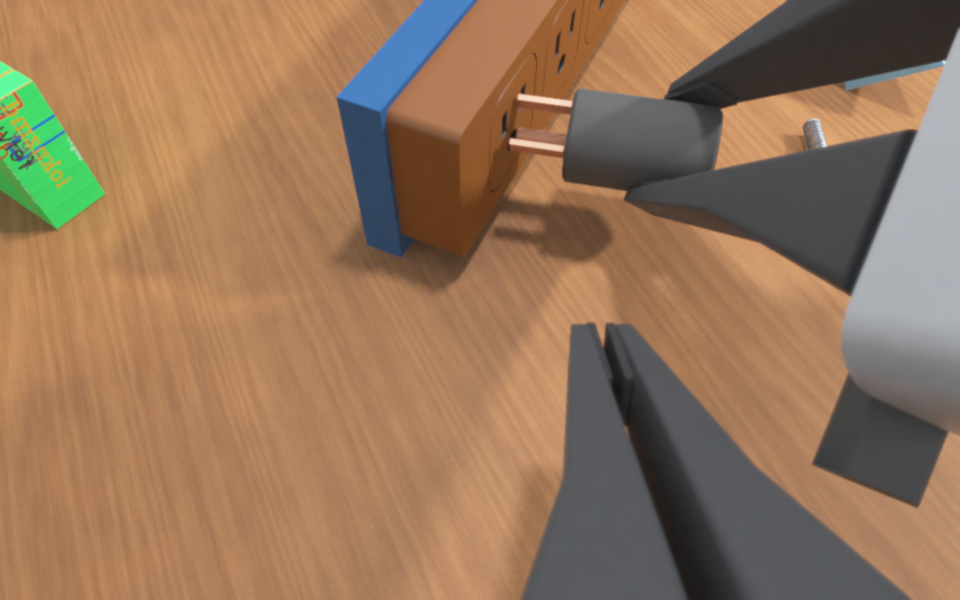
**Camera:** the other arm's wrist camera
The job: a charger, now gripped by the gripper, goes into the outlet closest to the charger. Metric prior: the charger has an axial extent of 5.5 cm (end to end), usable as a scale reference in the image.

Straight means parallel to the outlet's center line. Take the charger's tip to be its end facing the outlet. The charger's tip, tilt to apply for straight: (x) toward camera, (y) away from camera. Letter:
y

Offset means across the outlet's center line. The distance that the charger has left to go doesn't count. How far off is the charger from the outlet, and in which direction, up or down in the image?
1 mm down

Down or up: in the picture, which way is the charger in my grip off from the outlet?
down

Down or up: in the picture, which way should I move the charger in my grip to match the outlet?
up

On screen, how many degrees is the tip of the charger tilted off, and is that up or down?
9°, down

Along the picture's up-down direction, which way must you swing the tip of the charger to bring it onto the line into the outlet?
Upward
